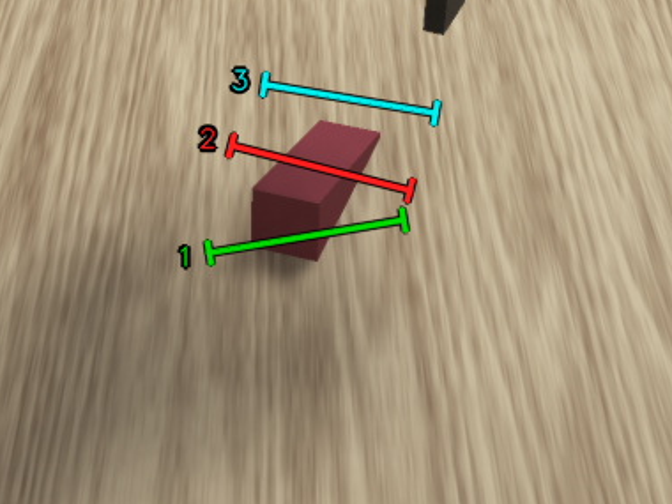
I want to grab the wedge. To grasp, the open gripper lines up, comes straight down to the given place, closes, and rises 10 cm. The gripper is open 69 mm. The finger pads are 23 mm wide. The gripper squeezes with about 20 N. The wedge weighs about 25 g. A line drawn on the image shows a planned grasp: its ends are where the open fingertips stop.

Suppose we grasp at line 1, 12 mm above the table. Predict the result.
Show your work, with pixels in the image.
Open fingertips: [209, 252] and [403, 219]
Way in: clear.
The fingers overlap it by 13 mm from their tips.
They meet a corner or a slope.
That's too steep for friction to hold.
Answer: It slips out as the fingers close.
